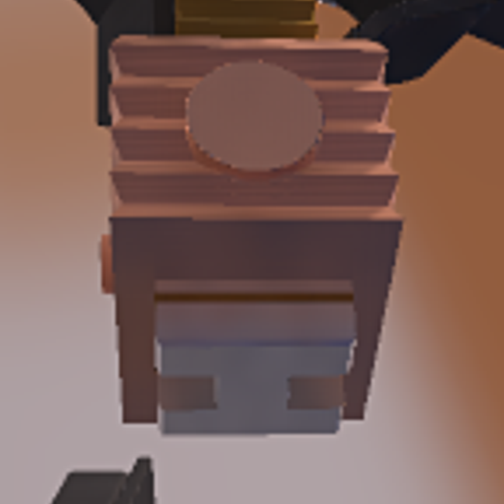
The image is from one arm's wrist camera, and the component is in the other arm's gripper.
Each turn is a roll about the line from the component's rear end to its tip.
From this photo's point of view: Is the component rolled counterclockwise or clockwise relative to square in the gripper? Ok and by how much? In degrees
27° counterclockwise

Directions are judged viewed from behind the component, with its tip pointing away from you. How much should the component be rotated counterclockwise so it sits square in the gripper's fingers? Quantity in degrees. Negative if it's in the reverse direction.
27

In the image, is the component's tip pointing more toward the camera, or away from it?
Toward
